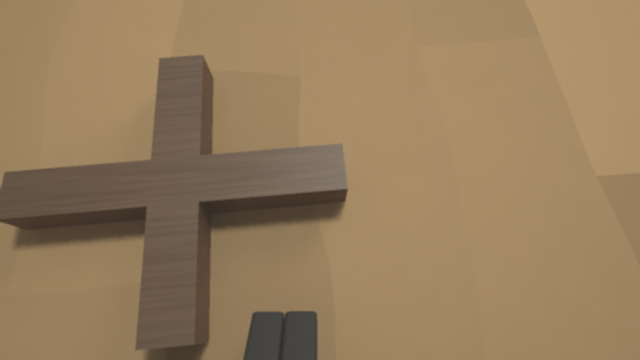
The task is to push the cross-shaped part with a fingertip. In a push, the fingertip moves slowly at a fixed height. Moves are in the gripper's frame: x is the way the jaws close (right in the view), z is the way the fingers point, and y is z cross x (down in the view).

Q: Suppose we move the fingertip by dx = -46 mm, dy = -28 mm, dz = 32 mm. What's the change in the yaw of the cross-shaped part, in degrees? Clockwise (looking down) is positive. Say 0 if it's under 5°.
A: 29
